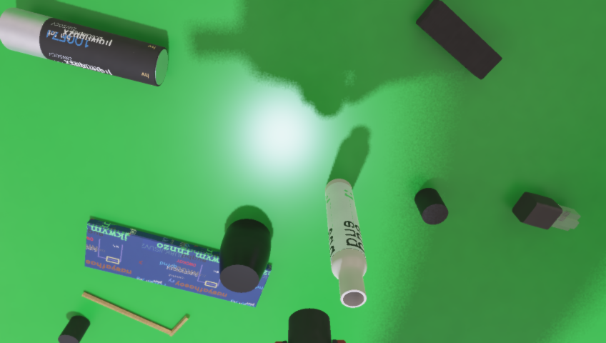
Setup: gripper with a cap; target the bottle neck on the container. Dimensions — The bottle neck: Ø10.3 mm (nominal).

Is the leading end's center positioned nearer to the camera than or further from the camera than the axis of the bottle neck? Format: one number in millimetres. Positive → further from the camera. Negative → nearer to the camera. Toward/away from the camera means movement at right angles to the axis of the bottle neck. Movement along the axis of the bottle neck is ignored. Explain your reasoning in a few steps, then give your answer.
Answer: Leading end at (309, 319), bottle neck at (353, 299)
Gap along the axis ≈ 16.3 mm
Pushed straight on, it lands at (308, 283)
Its miss has a component of 18.0 px nearer to the camera
Scale that way ≈ 1.78 px/mm
Offset = 18.0 / 1.78 = 10.1 mm
So: -10.1
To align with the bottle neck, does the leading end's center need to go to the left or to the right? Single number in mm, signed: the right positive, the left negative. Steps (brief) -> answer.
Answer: Leading end at (309, 319), bottle neck at (353, 299)
Gap along the axis ≈ 16.3 mm
Pushed straight on, it lands at (308, 283)
Its miss has a component of 43.4 px to the left
Scale that way ≈ 2.56 px/mm
Offset = 43.4 / 2.56 = 17.0 mm
So: 17.0
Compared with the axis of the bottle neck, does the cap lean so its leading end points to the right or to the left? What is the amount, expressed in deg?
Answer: left, 1°
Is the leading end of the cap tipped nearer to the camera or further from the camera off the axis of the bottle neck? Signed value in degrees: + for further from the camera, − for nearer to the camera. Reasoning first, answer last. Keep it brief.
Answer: If it were straight, the cap would be seen about 53° from end-on
It's seen about 58° from end-on
Its back end leans 58 - 53 = 5° further from the camera, so its leading end points nearer to the camera
So: -5
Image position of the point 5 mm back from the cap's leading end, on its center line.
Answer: (309, 333)
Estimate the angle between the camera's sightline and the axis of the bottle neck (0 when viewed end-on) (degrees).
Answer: 50°
